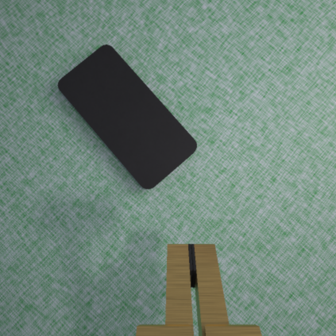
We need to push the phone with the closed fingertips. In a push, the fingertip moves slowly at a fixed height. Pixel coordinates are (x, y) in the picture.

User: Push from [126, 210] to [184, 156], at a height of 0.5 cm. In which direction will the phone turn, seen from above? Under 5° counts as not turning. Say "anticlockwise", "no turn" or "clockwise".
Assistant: anticlockwise
